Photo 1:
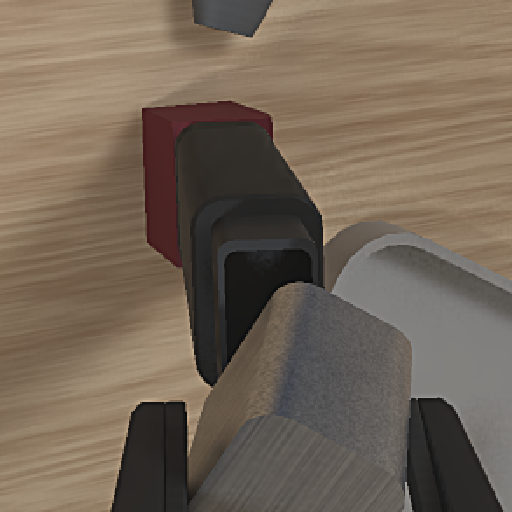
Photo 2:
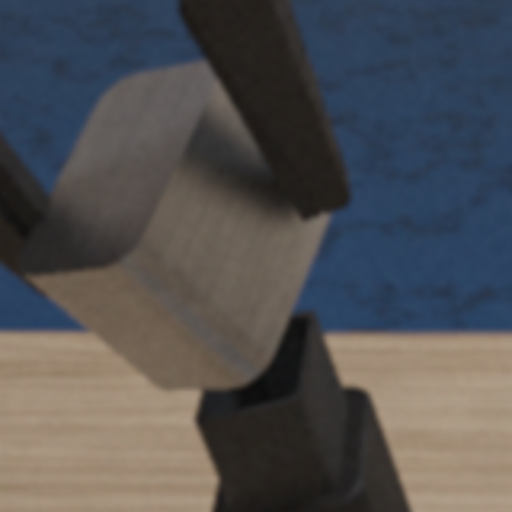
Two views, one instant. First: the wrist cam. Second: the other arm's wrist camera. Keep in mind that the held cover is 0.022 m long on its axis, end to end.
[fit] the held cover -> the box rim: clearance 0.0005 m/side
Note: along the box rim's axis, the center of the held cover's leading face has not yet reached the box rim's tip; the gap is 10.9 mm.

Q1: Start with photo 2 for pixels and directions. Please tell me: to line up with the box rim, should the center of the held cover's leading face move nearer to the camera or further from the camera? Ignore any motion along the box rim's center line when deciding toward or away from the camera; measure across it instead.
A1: Further
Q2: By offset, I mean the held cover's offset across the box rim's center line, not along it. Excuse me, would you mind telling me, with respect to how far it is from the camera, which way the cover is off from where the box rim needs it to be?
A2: Too near the camera
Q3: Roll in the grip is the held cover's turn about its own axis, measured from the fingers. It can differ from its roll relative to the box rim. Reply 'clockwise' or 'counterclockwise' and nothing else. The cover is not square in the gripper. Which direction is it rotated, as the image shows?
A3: clockwise
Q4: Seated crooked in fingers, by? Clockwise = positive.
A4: +27°
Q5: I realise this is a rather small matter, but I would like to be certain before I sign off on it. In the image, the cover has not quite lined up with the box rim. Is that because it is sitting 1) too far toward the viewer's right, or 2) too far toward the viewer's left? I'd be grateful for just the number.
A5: 1
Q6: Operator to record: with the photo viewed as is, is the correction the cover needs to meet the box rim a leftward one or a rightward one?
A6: Leftward
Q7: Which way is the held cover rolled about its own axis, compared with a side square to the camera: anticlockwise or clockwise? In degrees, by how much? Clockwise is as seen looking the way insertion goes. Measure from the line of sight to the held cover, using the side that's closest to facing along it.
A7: Anticlockwise, 35°
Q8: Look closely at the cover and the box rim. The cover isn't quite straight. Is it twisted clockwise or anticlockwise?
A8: clockwise
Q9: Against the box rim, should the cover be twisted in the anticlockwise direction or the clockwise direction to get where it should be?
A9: anticlockwise
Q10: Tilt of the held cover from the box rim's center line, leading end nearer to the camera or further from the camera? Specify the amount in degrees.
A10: Further, 14°
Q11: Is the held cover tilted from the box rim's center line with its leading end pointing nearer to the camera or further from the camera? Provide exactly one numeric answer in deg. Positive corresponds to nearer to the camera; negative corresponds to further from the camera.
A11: -14
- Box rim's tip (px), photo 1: x=269, y=325
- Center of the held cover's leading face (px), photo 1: x=303, y=382
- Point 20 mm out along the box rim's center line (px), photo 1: x=291, y=388
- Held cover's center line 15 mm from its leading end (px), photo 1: x=286, y=478
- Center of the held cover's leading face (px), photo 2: x=244, y=288
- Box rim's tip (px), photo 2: x=257, y=364
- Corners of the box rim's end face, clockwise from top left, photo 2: x=215, y=332, x=317, y=306, x=303, y=399, x=191, y=428
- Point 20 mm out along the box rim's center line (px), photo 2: x=197, y=211
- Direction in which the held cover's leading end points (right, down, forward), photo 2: [0.46, 0.56, 0.69]
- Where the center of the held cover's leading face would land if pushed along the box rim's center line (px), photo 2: x=276, y=371
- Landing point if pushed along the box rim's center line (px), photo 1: x=290, y=347
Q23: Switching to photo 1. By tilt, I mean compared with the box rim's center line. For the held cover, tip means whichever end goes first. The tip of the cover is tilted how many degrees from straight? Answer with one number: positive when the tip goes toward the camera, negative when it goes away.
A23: +14°
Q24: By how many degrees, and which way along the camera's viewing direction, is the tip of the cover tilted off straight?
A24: 14° toward the camera
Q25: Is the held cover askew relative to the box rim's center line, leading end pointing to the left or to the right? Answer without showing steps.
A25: Right
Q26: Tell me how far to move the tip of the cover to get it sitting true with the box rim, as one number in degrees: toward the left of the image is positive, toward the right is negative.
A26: 21°
